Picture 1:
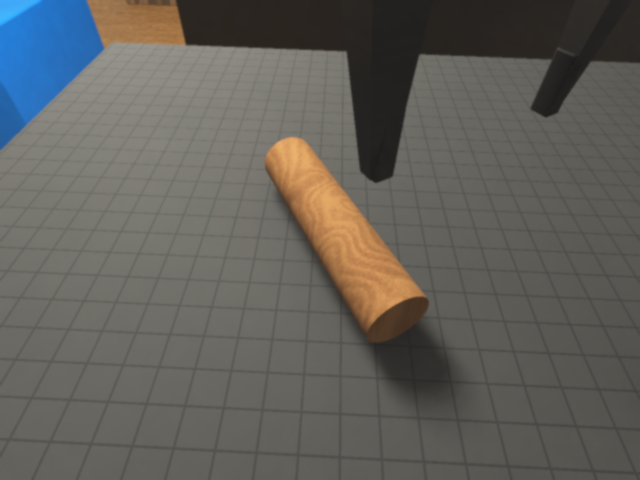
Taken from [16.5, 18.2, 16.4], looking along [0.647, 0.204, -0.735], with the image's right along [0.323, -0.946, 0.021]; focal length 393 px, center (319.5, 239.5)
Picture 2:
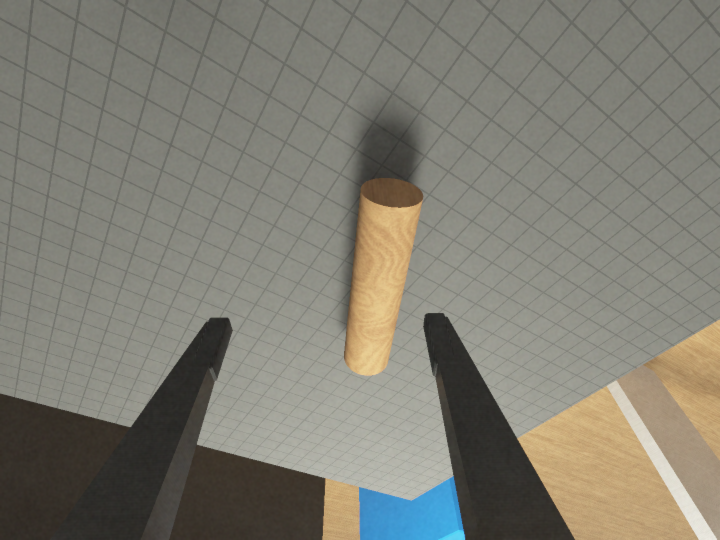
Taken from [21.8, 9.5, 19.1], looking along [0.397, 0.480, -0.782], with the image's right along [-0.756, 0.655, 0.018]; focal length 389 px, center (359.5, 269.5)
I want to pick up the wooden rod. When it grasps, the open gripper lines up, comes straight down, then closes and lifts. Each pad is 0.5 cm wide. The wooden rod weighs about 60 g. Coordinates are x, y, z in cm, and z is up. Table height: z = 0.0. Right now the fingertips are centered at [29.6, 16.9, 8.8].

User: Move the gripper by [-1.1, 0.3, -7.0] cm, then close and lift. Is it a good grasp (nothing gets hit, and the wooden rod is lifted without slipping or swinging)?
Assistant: Yes.

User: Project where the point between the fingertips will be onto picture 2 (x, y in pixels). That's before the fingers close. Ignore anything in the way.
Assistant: [353, 216]
